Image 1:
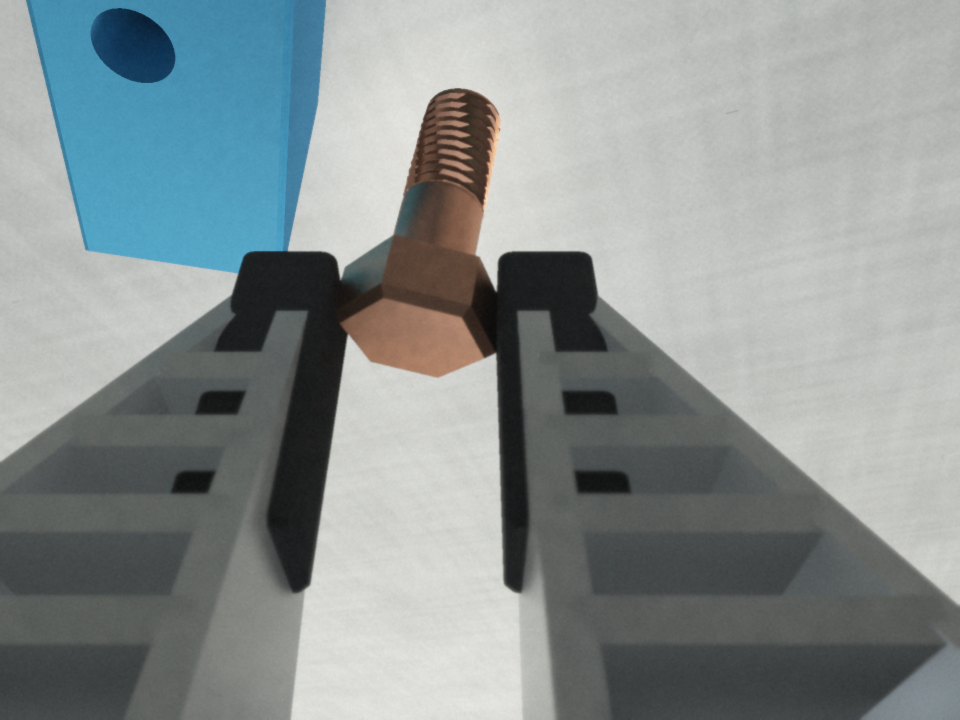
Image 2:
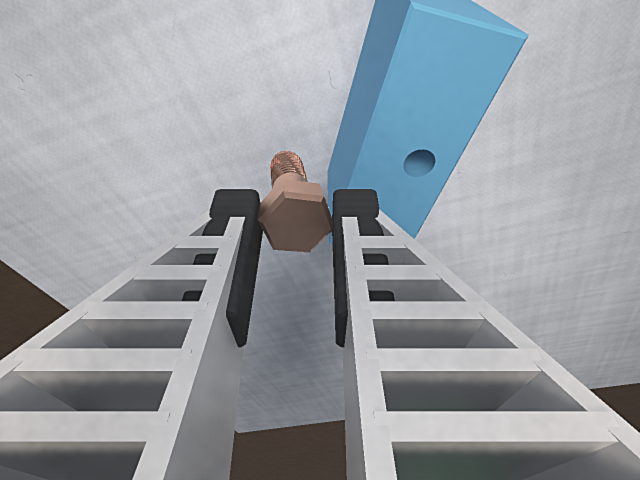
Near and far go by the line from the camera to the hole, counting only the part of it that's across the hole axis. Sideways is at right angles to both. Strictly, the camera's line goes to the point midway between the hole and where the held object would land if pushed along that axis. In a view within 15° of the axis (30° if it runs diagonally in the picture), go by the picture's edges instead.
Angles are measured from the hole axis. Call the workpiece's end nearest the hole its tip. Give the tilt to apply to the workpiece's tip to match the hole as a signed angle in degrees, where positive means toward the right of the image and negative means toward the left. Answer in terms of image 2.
+10°
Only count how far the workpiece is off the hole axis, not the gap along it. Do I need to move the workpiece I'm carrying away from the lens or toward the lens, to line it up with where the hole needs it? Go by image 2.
I need to move it away from the lens.
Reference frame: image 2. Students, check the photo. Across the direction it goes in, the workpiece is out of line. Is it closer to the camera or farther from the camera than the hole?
Closer
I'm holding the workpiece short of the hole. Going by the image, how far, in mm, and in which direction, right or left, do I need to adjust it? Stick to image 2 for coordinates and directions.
33.0 mm, right
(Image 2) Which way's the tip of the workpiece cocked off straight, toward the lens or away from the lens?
Away
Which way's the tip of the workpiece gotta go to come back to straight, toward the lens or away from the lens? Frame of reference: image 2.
Toward
